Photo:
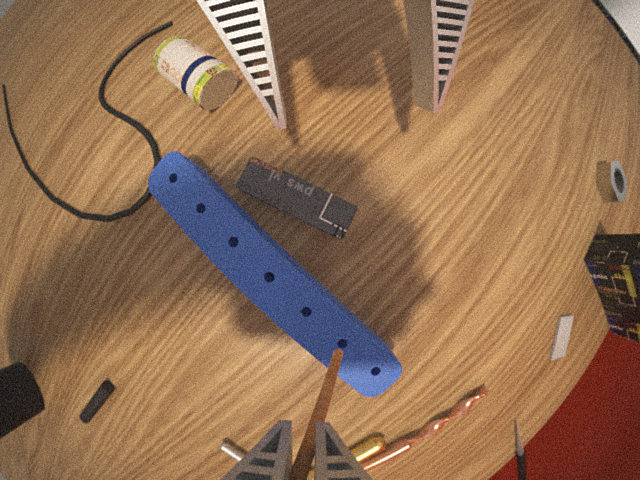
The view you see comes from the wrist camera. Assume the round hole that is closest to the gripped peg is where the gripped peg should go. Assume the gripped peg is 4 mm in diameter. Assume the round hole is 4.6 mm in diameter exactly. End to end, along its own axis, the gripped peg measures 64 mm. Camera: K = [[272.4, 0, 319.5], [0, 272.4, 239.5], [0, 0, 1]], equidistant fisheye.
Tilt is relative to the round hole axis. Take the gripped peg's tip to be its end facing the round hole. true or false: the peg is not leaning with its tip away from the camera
true
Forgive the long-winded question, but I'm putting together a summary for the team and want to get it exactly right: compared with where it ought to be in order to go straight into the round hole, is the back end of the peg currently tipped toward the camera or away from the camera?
Away
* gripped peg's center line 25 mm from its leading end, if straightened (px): (344, 382)
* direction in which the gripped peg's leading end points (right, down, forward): [0.20, -0.10, 0.97]
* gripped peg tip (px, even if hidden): (338, 352)
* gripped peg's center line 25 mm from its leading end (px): (327, 388)
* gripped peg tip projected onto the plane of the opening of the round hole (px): (336, 343)
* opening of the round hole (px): (342, 343)
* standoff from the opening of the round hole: 9 mm
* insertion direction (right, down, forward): [-0.01, -0.01, 1.00]
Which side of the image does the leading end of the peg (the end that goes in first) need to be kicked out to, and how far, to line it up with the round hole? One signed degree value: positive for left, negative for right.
12.9°
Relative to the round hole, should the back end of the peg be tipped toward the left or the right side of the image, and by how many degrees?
Toward the right side, 12.9 degrees
